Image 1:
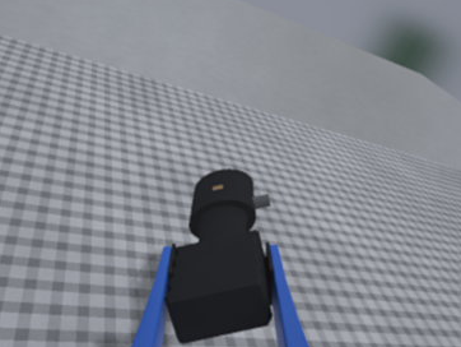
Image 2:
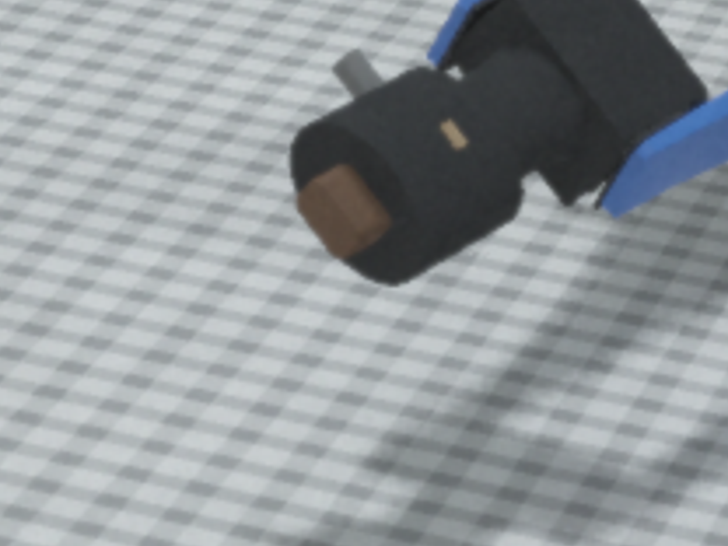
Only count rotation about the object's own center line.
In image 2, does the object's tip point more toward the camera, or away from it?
Toward
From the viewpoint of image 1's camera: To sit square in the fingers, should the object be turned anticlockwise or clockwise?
Clockwise
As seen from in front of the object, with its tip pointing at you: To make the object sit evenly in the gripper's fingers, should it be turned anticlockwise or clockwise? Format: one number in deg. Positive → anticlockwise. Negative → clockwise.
14
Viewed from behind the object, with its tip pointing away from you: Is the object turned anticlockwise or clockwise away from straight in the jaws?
Anticlockwise
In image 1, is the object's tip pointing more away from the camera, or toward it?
Away
